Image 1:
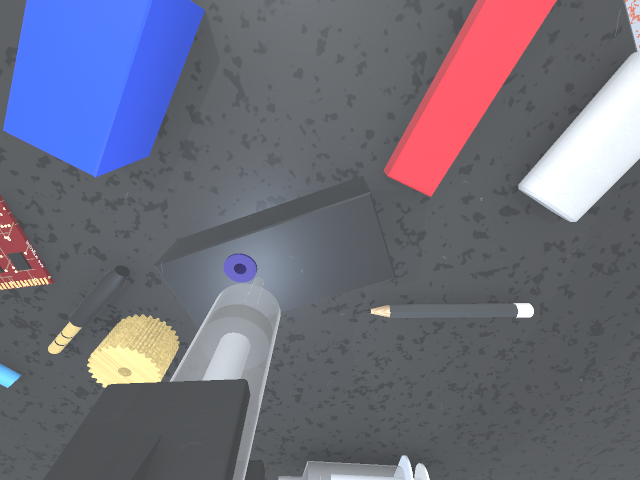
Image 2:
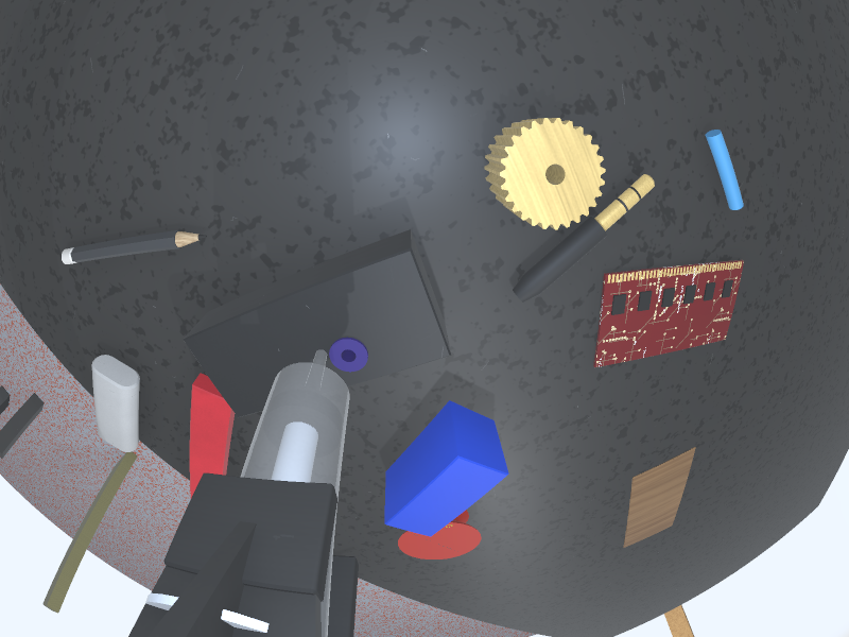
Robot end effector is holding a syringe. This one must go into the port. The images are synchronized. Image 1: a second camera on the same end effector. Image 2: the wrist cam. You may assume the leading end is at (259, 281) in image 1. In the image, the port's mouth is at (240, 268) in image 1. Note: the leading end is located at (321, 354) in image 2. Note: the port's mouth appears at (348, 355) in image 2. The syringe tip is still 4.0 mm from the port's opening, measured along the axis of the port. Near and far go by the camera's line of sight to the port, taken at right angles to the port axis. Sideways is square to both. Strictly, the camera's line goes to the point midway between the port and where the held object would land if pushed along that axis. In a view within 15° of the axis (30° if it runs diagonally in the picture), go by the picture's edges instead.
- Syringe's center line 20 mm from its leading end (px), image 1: (247, 312)
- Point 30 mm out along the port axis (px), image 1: (218, 318)
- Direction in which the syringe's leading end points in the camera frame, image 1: [0.00, -0.39, 0.92]
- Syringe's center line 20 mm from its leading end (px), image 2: (310, 394)
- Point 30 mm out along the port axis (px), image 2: (335, 415)
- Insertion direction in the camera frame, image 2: [-0.05, -0.48, 0.88]
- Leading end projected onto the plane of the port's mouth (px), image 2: (323, 347)
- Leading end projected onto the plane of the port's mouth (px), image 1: (261, 275)
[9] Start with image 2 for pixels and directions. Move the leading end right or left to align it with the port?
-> Right
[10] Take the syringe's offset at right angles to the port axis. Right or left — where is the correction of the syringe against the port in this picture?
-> Right
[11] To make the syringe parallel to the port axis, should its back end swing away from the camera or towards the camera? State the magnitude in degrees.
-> 1.9° towards
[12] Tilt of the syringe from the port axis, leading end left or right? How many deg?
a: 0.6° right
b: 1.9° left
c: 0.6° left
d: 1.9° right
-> b
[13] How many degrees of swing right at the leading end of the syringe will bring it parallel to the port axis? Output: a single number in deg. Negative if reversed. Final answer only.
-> 1.9
